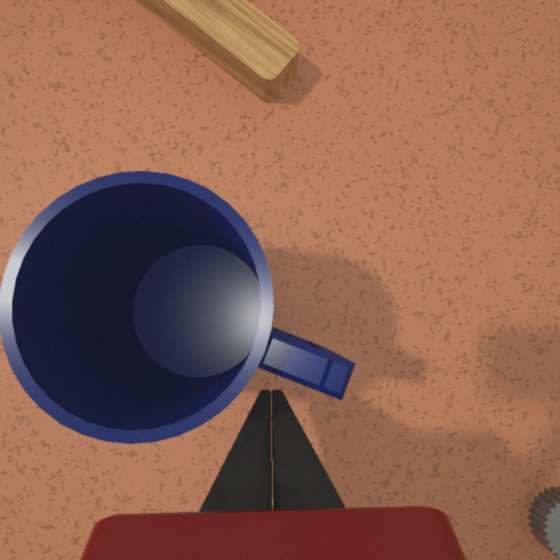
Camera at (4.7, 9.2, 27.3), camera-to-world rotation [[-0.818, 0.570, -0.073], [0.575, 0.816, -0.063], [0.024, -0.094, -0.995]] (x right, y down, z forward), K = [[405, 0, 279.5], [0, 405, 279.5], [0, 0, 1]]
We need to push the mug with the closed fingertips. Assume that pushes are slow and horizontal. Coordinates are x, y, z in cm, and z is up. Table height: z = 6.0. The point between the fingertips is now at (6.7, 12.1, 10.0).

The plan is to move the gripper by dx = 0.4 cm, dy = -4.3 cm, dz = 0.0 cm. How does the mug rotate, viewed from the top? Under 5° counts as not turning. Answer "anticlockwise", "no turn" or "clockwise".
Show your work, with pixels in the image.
The push goes from (271, 405) to (205, 324).
In the image, it goes mostly up.
The center of mass is at (196, 313).
The push's line passes through the center of mass.
Pushing up, through the center of mass, slides it with almost no turn.
Answer: no turn

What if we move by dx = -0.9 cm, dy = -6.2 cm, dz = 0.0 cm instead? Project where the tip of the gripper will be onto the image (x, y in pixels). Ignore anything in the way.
(205, 271)

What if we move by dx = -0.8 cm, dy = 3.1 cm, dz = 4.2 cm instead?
(351, 502)
